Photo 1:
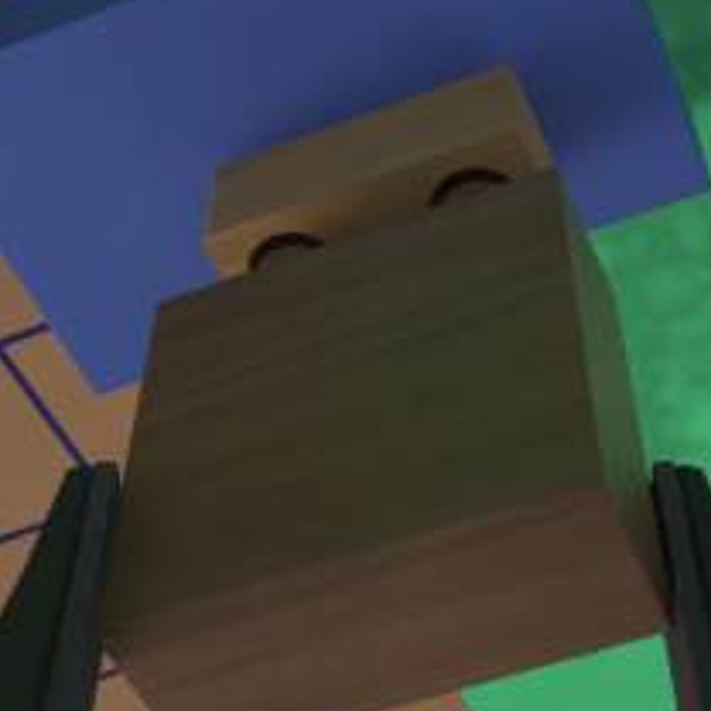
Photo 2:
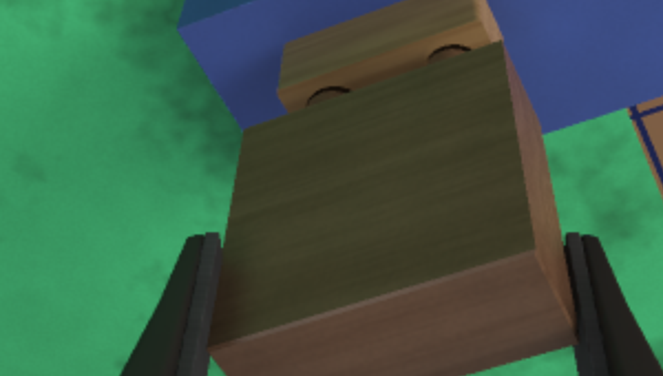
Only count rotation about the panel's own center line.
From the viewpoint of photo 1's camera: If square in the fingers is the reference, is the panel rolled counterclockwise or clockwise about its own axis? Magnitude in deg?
23° counterclockwise
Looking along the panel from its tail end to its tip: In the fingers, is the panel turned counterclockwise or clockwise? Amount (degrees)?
23° counterclockwise
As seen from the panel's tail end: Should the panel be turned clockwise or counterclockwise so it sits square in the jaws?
Clockwise
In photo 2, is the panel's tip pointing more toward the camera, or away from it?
Away
